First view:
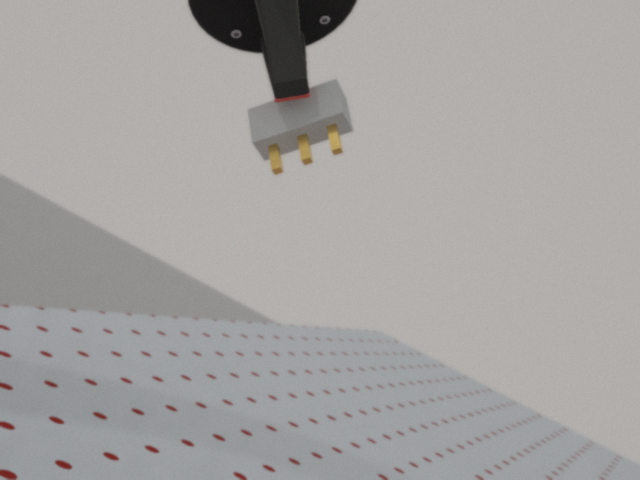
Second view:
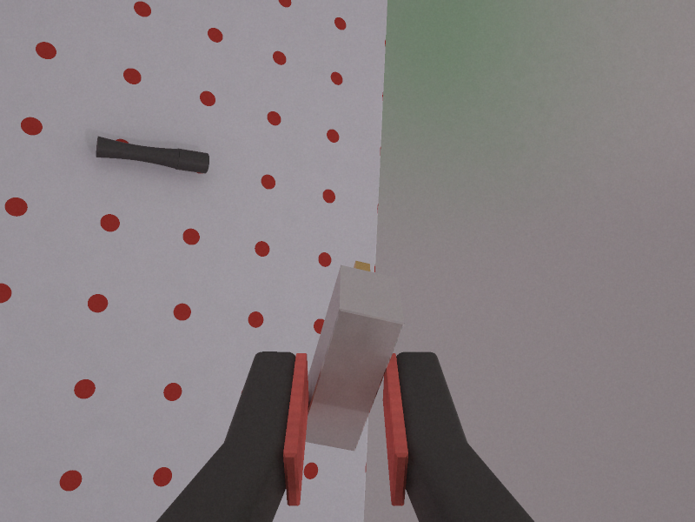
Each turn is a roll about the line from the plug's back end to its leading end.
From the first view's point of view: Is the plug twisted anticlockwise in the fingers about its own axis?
Yes
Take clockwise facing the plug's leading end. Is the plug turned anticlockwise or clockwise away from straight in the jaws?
Anticlockwise
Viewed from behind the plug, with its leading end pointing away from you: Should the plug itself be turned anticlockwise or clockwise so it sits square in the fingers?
Anticlockwise
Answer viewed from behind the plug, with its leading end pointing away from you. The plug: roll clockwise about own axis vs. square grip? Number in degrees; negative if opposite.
15
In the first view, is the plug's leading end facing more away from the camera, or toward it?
Toward
